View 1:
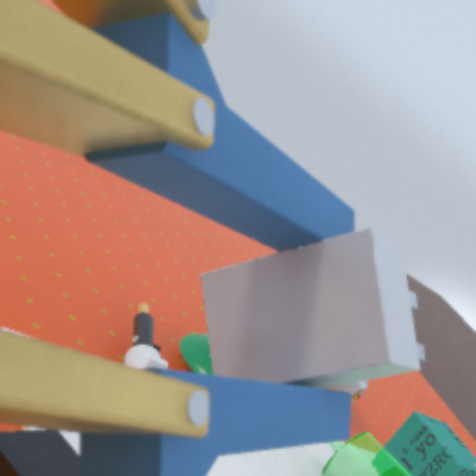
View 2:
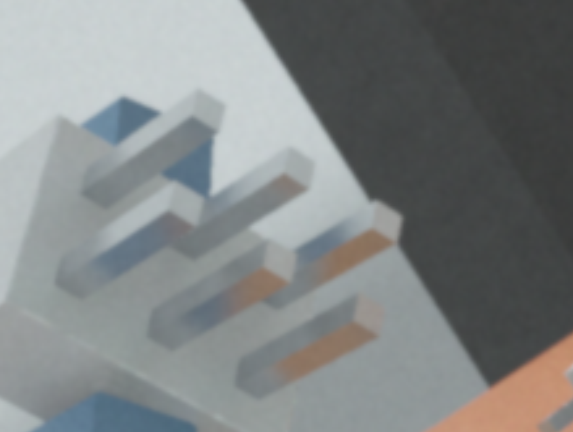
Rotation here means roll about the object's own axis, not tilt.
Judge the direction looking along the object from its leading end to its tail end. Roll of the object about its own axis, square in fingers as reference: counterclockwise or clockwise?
Clockwise
